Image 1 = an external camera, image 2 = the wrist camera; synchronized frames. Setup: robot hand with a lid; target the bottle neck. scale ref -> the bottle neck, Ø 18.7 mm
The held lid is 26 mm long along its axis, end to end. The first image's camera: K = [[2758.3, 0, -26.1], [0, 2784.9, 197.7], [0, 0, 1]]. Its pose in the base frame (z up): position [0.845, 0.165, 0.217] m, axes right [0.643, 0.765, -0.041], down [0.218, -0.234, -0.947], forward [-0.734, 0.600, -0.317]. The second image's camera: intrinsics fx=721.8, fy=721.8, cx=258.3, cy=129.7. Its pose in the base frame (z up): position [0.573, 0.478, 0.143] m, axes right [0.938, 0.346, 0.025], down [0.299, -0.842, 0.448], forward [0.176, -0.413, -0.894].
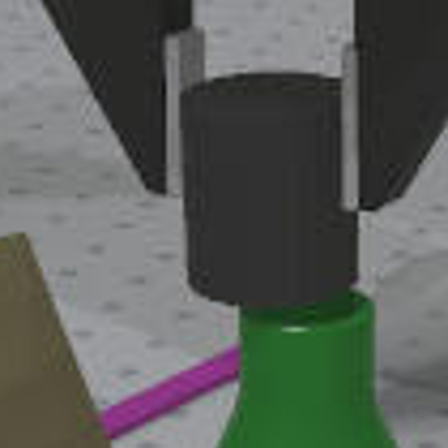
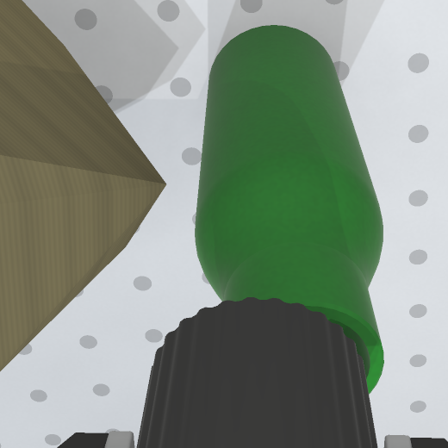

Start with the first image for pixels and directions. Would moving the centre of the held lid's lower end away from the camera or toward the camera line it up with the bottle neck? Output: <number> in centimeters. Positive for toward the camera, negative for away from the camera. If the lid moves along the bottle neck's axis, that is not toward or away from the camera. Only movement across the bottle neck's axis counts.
+0.27

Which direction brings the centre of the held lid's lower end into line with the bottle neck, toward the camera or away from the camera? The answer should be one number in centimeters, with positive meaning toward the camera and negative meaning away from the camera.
+0.27

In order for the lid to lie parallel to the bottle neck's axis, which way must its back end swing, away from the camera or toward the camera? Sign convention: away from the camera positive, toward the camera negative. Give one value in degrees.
-0.8

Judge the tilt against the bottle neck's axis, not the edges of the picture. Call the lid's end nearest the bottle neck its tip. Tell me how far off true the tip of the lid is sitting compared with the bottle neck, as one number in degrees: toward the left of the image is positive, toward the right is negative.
-1.6°

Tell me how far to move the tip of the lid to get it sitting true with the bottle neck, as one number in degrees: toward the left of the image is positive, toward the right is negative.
1.6°

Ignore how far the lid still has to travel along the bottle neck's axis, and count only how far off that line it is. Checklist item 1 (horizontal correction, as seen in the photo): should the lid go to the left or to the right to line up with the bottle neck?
Right

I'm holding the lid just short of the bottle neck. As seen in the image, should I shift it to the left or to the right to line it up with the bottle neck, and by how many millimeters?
To the right, 4.5 mm

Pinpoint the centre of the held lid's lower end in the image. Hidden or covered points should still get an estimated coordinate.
(273, 278)

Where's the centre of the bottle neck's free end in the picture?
(306, 304)

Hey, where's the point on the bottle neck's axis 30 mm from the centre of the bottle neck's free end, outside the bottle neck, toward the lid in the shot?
(305, 91)

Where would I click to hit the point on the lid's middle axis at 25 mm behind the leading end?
(266, 102)

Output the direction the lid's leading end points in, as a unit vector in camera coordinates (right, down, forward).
[0.07, 0.95, 0.30]

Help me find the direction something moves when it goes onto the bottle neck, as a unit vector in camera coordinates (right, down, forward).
[0.04, 0.95, 0.32]

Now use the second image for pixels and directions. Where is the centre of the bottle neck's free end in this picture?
(303, 367)

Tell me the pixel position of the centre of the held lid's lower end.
(258, 381)

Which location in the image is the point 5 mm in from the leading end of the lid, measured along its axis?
(257, 418)

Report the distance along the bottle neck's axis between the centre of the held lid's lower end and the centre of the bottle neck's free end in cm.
0.27 cm

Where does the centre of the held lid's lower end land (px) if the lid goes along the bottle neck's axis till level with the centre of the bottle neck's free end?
(257, 363)

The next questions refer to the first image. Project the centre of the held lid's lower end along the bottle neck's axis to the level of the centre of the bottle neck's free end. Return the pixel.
(273, 297)
